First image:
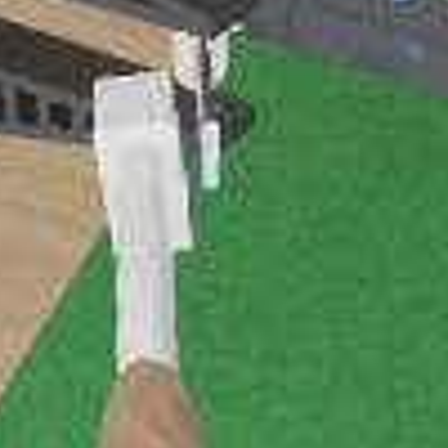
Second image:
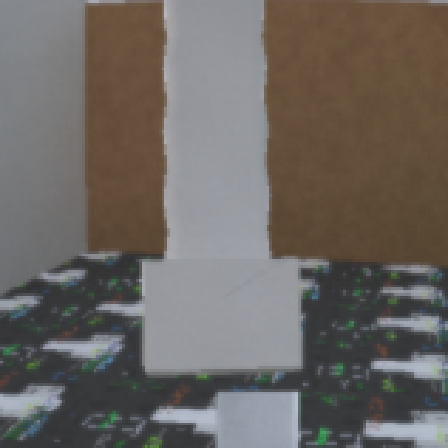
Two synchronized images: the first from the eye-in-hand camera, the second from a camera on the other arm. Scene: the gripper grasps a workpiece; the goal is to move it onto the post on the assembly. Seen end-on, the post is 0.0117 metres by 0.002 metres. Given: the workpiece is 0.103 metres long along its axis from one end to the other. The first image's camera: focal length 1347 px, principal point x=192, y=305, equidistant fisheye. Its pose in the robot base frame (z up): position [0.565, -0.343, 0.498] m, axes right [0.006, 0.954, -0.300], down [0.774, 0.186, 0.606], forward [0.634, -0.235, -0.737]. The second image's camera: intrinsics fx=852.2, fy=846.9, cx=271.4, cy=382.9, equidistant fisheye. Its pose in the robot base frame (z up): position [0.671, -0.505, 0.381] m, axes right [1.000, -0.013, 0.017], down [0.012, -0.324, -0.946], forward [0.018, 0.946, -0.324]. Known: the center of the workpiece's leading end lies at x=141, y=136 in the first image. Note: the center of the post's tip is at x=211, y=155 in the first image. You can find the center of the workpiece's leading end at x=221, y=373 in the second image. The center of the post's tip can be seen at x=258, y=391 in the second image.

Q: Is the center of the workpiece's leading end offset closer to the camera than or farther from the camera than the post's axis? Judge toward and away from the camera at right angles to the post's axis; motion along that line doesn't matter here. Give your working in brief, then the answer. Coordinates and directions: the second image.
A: The second image: leading end at x=221, y=373, post at x=258, y=391
The first image: leading end at x=141, y=136, post at x=211, y=155
Let g be the gap along the axis, d the offset away from the second image's camera, and s the offset to the right in the second image
s ≈ -5.1 mm
In the second image it looks 2.4 mm out along the axis: 1.0 g - 0.01 d = 2.4
In the first image it looks -9.5 mm across the axis (right is positive): 1.0 d - 0.07 s = -9.5
Solving: g = 2.3 mm, d = -9.9 mm
So: Closer
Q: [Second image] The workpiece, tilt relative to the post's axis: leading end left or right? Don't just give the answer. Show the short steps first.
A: Leading end at x=221, y=373
50 mm back along its center line: x=214, y=22
If it were straight, that would be at x=228, y=22
The difference has a component of 14.5 px left
At about 7.07 px/mm, that's 14.5 / 7.07 = 2.1 mm
Its tail end leans asin(2.1 / 50) = 2° that way, so its leading end points right
So: Right
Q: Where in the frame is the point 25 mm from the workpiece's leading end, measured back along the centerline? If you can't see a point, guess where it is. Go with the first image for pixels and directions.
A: x=144, y=235
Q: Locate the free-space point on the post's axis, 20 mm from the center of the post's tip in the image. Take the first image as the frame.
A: x=219, y=237
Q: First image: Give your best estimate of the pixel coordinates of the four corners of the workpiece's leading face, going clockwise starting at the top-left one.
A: x=93, y=79, x=169, y=69, x=187, y=191, x=116, y=201
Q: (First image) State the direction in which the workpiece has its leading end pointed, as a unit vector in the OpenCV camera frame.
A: [-0.05, -0.60, 0.80]
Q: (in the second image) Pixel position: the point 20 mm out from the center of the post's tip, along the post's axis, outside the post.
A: x=259, y=254
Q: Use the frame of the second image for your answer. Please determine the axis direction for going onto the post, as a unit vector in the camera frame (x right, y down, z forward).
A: [-0.01, 1.00, -0.02]
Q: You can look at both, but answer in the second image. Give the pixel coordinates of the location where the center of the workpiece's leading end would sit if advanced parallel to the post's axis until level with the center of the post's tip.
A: x=220, y=390
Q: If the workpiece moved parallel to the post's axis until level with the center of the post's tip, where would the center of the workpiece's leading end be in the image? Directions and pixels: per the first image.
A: x=141, y=128
